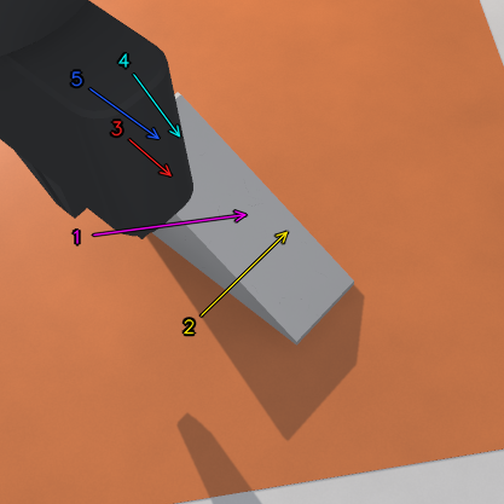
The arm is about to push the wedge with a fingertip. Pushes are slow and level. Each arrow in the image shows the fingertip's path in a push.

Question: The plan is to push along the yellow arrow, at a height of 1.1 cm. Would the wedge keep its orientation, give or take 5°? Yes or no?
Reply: No
